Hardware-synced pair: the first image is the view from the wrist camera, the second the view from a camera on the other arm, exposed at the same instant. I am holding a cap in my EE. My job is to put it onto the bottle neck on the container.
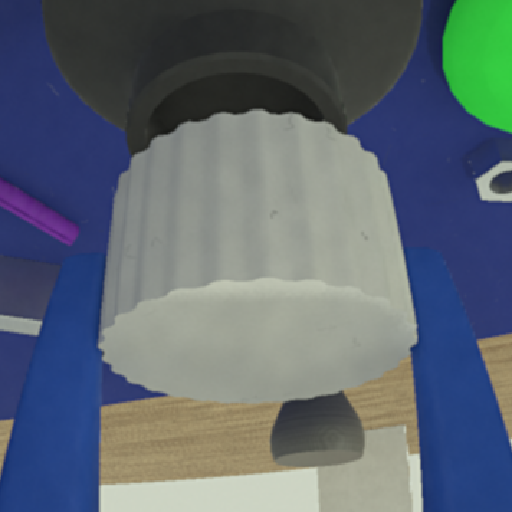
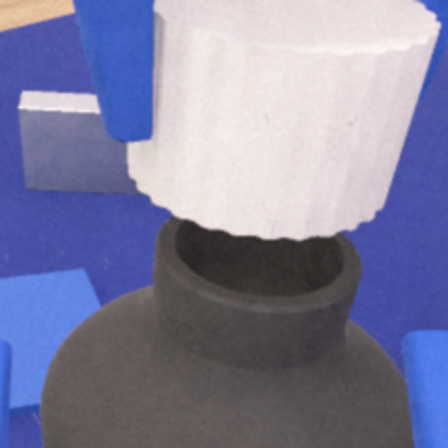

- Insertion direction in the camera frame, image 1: [-0.01, -0.91, 0.41]
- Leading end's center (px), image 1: (252, 211)
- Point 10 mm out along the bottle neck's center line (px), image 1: (237, 187)
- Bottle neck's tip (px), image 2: (259, 247)
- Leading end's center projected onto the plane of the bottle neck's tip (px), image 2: (244, 245)
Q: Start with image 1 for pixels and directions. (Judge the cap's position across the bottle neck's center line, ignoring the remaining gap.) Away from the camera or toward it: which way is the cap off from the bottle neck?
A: away
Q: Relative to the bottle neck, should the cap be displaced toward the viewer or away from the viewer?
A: Toward the viewer
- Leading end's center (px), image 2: (257, 171)
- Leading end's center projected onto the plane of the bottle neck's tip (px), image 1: (249, 149)
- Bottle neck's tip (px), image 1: (236, 143)
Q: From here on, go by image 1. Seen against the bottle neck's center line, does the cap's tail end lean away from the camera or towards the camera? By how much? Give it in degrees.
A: 0°
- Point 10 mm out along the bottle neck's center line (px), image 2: (269, 195)
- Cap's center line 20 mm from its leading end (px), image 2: (279, 39)
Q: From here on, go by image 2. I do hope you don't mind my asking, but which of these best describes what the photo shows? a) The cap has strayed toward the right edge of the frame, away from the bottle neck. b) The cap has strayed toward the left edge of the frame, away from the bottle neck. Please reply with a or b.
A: b
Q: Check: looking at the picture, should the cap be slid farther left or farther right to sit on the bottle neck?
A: Farther right
